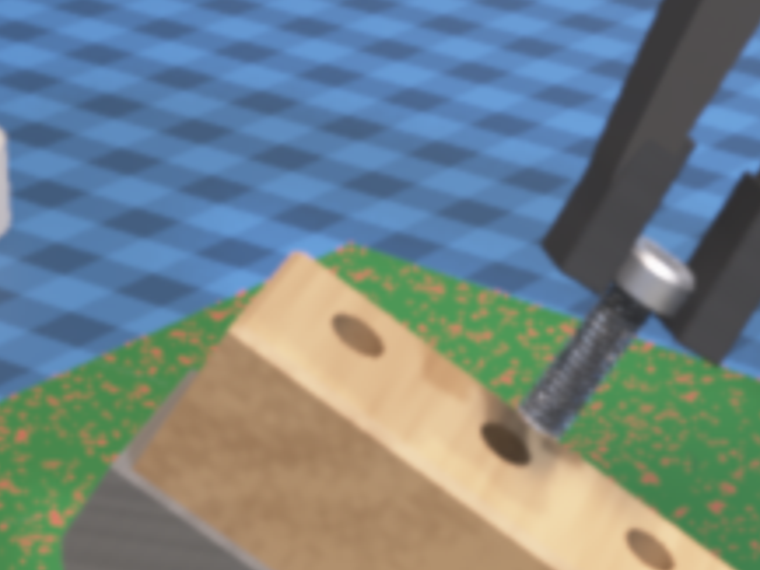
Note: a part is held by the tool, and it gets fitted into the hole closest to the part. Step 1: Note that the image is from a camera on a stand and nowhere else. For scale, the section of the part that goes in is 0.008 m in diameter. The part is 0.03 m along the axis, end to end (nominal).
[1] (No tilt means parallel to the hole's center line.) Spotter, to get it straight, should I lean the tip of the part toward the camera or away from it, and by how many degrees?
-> Away from the camera, 12.6°
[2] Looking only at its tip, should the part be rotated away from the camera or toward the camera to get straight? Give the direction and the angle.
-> Away from the camera, 12.6°
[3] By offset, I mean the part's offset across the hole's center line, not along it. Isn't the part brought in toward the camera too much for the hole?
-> Yes
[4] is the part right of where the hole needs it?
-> yes
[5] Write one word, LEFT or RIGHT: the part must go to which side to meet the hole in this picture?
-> LEFT
